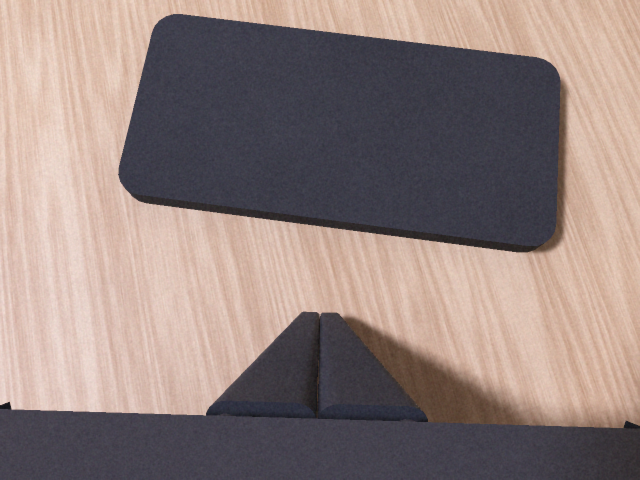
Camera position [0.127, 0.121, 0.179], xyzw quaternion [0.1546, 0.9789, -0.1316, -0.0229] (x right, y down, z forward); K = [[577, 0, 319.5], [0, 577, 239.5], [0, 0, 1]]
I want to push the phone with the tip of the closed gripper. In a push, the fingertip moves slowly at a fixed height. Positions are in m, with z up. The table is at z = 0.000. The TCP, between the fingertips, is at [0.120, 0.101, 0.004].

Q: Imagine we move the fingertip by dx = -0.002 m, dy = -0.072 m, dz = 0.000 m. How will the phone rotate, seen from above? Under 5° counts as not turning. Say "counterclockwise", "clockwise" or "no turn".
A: clockwise

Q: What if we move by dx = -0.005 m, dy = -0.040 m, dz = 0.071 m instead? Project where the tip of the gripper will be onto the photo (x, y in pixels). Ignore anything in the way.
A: [285, 88]
